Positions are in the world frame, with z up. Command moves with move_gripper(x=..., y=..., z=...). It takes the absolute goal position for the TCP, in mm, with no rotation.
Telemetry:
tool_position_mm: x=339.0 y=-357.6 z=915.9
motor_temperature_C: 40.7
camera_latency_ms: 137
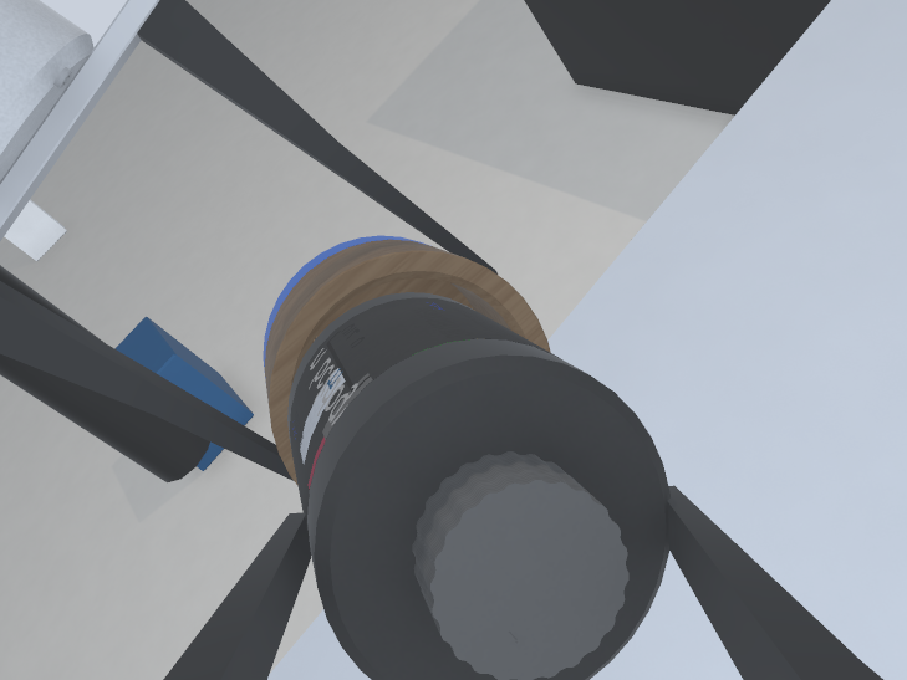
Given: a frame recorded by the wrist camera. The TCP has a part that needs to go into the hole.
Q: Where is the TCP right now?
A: x=339.0 y=-357.6 z=915.9

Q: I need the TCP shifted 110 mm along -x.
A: move_gripper(x=229.0, y=-357.6, z=915.9)

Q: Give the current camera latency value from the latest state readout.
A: 137 ms
